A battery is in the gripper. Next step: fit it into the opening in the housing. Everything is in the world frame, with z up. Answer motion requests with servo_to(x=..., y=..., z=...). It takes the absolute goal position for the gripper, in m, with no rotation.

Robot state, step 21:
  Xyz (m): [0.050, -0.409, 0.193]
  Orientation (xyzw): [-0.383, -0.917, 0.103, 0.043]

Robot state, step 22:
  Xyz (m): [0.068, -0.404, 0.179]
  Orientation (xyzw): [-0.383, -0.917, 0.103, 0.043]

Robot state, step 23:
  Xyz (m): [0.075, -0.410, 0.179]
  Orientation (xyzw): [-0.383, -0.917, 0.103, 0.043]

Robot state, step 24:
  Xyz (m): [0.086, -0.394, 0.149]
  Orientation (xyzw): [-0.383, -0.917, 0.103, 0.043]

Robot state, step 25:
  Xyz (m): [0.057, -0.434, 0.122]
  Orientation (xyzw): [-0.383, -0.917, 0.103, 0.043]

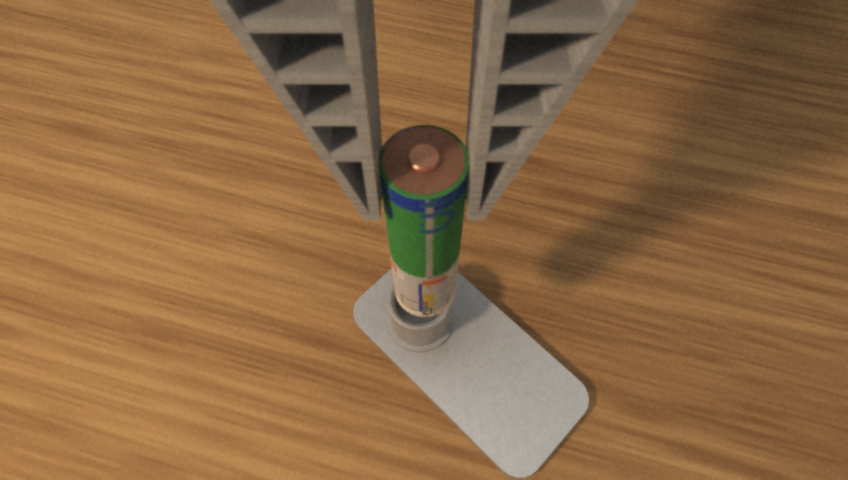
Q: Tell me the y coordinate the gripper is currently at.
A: -0.434 m

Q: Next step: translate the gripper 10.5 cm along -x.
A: servo_to(x=-0.048, y=-0.434, z=0.122)
